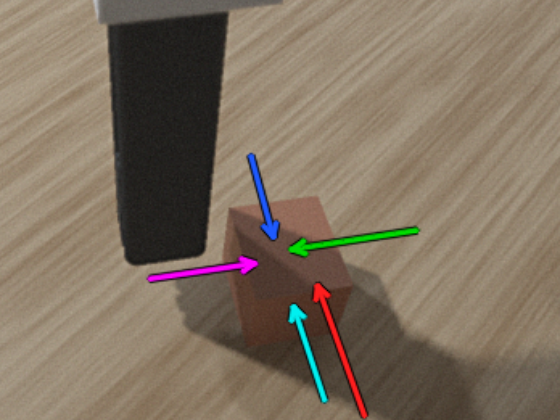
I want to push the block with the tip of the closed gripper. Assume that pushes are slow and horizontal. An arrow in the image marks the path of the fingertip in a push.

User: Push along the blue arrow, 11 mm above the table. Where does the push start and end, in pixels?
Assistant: From (251, 156) to (273, 237)

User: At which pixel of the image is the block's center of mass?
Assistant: (282, 270)

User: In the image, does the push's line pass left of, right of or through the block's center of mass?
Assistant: Through it

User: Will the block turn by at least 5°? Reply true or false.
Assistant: false
